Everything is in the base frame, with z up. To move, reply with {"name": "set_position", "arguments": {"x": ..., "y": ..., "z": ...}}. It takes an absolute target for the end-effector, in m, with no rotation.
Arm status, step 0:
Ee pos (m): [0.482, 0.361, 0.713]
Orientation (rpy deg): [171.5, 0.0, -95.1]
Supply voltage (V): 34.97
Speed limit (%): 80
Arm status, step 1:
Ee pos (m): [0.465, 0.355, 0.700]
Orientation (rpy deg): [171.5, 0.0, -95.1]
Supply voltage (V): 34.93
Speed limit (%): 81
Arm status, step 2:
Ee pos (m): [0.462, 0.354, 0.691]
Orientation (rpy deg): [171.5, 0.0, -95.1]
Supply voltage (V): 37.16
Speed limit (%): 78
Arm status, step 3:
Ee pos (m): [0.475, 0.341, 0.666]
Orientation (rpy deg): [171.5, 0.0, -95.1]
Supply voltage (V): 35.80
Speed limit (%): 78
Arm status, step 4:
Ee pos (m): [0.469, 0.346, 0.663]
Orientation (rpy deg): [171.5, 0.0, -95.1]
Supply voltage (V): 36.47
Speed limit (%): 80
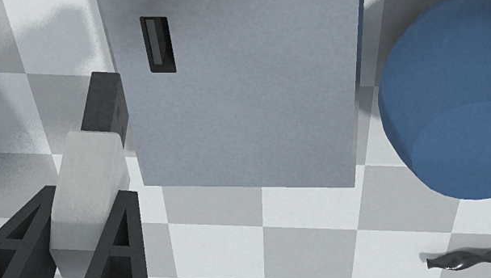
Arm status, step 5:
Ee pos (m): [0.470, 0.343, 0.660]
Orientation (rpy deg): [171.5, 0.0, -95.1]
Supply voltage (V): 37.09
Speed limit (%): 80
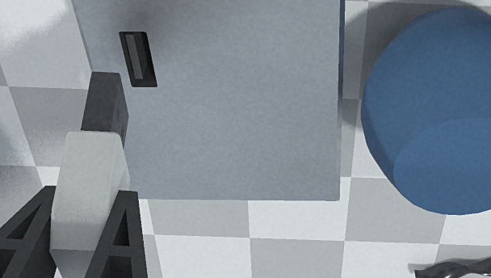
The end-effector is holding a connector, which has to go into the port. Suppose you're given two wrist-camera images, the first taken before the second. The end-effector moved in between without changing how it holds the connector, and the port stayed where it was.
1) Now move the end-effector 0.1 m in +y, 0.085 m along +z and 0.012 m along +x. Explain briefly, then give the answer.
Now at [0.470, 0.343, 0.660]
Move by [0.012, 0.100, 0.085]
x: 0.470 + 0.012 = 0.482
y: 0.343 + 0.100 = 0.443
z: 0.660 + 0.085 = 0.745
So: {"name": "set_position", "arguments": {"x": 0.482, "y": 0.443, "z": 0.745}}

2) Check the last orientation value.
[171.5, 0.0, -95.1]

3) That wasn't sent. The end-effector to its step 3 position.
{"name": "set_position", "arguments": {"x": 0.475, "y": 0.341, "z": 0.666}}

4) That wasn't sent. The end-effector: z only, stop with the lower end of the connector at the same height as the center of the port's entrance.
{"name": "set_position", "arguments": {"x": 0.470, "y": 0.343, "z": 0.652}}
